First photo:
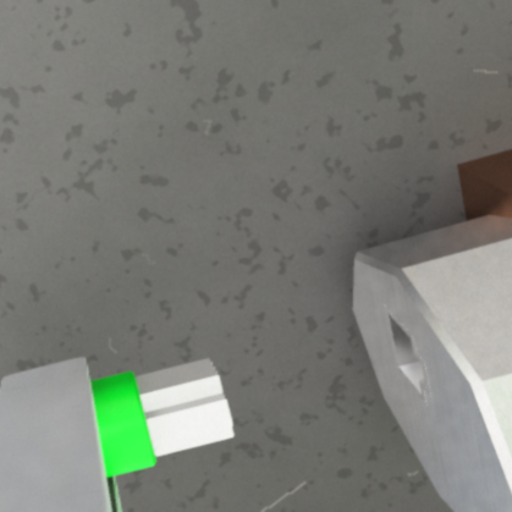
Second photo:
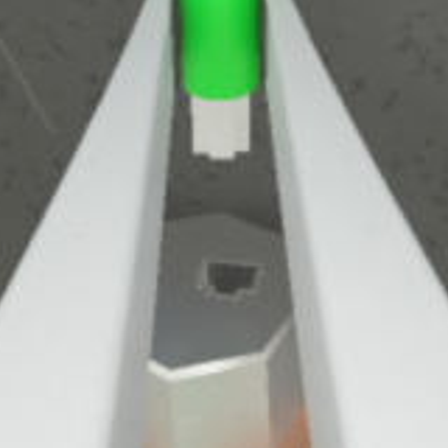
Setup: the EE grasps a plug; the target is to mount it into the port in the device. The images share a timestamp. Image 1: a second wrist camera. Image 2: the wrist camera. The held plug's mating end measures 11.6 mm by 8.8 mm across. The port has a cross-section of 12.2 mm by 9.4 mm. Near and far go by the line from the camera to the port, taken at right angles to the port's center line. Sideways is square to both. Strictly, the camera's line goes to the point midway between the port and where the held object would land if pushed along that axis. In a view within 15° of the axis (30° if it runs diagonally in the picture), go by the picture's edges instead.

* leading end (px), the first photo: [222, 395]
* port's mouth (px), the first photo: [404, 353]
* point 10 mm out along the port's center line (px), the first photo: [351, 367]
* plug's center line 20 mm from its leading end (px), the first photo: [119, 421]
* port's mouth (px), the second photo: [228, 275]
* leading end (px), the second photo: [221, 143]
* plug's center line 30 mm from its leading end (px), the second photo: [219, 17]
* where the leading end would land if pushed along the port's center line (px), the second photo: [230, 271]
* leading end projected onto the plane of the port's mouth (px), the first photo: [400, 348]
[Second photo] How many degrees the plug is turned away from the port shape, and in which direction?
12.6° counterclockwise
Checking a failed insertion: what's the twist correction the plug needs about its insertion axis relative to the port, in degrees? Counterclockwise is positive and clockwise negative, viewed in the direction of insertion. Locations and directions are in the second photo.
-12.6°
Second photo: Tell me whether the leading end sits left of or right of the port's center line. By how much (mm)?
right, 0.4 mm
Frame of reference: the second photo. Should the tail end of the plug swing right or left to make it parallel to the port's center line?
left
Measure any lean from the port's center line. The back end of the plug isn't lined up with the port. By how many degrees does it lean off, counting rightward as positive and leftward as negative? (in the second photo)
+2.5°
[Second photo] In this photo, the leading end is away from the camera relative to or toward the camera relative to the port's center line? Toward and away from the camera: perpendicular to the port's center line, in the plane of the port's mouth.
away
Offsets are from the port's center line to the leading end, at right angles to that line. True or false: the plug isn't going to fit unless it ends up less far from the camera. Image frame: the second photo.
True
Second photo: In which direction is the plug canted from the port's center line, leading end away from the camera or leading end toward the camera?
away
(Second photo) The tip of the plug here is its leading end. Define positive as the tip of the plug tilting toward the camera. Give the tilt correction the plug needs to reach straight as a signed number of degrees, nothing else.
3.0
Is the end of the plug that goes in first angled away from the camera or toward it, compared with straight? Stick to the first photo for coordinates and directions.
away
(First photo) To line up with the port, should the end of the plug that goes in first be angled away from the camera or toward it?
toward
